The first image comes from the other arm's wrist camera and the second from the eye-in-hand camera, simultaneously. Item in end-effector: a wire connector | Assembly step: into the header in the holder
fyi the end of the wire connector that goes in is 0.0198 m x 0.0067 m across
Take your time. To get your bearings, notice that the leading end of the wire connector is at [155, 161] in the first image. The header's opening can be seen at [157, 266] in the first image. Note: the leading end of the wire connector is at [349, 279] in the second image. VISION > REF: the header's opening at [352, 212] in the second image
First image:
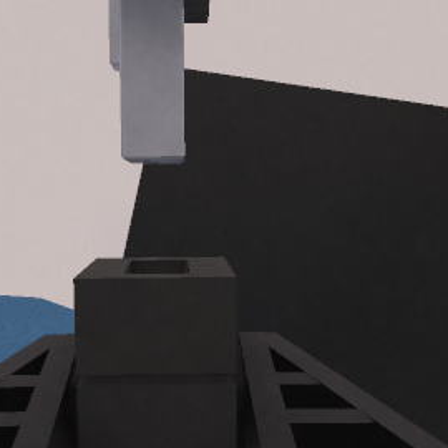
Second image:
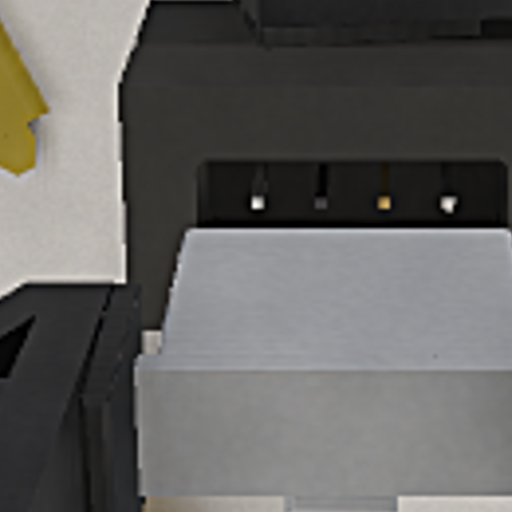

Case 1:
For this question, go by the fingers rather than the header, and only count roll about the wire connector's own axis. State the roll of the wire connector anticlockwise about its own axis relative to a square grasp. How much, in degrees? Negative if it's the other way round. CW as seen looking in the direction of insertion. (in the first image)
0
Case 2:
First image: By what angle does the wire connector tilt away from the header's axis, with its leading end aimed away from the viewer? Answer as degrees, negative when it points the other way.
0
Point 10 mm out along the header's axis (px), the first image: [156, 179]
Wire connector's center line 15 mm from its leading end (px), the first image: [153, 23]
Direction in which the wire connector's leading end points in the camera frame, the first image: [0.01, 0.98, 0.21]
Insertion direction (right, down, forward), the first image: [0.01, 0.98, 0.21]
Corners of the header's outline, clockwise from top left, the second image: [195, 159], [509, 159], [506, 264], [198, 263]
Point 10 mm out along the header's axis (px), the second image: [349, 265]
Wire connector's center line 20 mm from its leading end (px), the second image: [342, 412]
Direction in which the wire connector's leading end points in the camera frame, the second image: [0.02, -0.43, 0.90]
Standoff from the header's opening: 12.0 mm
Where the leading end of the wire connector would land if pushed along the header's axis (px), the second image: [352, 214]
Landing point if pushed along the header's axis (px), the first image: [156, 266]
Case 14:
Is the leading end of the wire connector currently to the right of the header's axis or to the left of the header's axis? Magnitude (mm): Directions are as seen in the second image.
0.0 mm
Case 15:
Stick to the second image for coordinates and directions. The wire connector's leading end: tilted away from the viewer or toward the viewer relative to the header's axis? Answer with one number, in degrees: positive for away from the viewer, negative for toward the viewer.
0
